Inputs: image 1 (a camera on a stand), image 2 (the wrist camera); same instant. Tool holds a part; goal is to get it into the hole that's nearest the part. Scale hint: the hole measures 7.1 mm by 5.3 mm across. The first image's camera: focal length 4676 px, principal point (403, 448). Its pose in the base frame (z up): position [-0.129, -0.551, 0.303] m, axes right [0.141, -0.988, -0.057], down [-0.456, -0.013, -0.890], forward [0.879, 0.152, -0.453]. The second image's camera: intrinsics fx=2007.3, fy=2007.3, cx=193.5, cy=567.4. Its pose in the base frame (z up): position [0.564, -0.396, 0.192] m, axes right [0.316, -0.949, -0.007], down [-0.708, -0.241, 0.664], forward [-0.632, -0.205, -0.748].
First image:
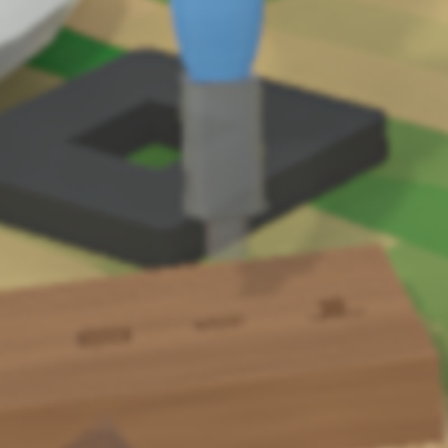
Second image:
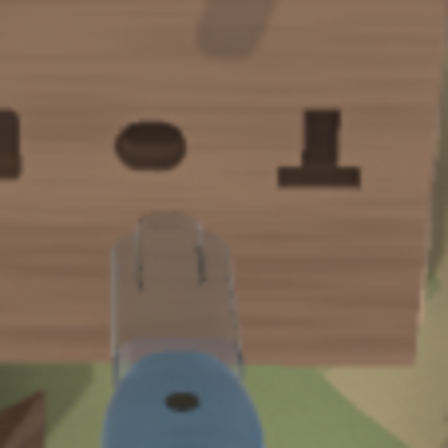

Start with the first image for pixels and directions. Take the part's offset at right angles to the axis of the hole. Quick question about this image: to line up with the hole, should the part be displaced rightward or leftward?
It should be displaced leftward.
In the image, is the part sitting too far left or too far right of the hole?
Right
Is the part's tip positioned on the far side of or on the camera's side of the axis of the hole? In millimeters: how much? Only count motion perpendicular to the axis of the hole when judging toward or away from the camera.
camera's side, 3 mm
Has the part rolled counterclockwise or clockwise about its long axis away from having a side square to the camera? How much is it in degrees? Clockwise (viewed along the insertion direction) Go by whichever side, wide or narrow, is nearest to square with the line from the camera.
Can't tell exactly from this view: somewhere between 29 degrees clockwise and 19 degrees counterclockwise. I'd look again from closer, or from another side.
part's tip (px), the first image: (228, 255)
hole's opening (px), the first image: (218, 322)
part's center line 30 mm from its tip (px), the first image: (219, 52)
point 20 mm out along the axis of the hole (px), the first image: (206, 190)
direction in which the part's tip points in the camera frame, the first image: [0.03, 0.93, 0.36]
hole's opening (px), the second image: (151, 147)
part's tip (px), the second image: (168, 231)
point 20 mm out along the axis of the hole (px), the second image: (146, 238)
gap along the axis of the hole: 11 mm
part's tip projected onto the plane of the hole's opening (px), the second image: (169, 181)
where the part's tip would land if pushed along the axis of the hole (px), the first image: (234, 328)
